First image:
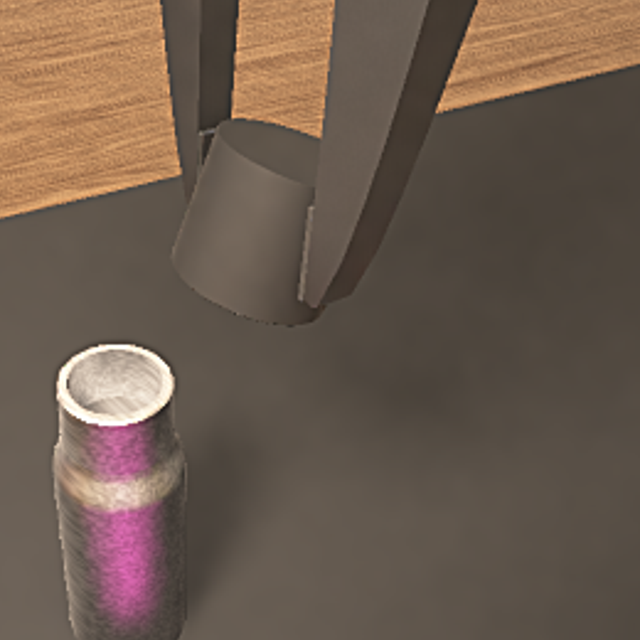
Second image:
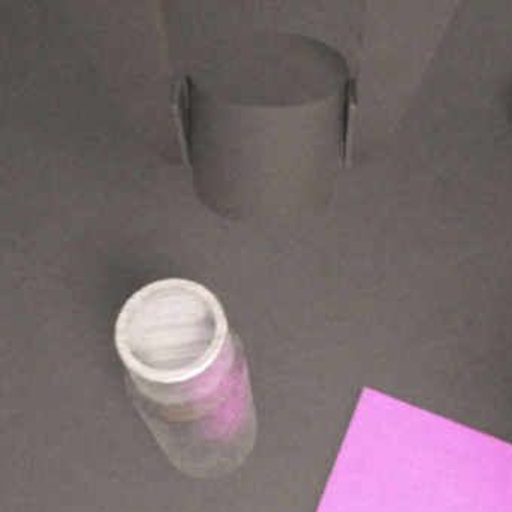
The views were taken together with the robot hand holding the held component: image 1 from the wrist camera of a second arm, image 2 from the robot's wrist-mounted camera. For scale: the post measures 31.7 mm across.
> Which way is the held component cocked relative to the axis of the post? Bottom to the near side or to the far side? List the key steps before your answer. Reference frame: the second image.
Bottom at (265, 180)
30 mm back along its center line: (268, 71)
If it were straight, that would be at (259, 100)
The difference has a component of 33.4 px to the far side
At about 3.56 px/mm, that's 33.4 / 3.56 = 9.4 mm
Its back end leans asin(9.4 / 30) = 18° that way, so its bottom points to the near side
So: near side
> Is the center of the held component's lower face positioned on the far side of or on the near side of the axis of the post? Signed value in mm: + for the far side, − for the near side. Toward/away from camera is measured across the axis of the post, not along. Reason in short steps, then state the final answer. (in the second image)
The second image: bottom at (265, 180), post at (170, 327)
The first image: bottom at (247, 279), post at (114, 380)
Let g be the gap along the axis, d the offset away from the second image's camera, and s the offset to the right in the second image
s ≈ 32.3 mm
In the second image it looks 25.3 mm out along the axis: 0.42 g + 0.89 d - 0.16 s = 25.3
In the first image it looks 20.9 mm out along the axis: 0.74 g + 0.43 d - 0.52 s = 20.9
Solving: g = 42.8 mm, d = 14.0 mm
So: +14.0
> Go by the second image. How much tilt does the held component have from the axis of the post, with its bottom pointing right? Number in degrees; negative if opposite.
-8
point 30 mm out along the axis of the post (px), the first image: (109, 291)
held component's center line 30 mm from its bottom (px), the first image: (297, 159)
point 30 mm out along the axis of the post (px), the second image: (152, 279)
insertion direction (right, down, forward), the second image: [0.00, 0.50, 0.87]
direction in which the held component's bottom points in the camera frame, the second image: [-0.05, 0.76, 0.65]
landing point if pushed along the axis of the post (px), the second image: (271, 262)
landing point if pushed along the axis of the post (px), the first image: (239, 417)
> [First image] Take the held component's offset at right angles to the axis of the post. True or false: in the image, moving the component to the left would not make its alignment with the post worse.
True
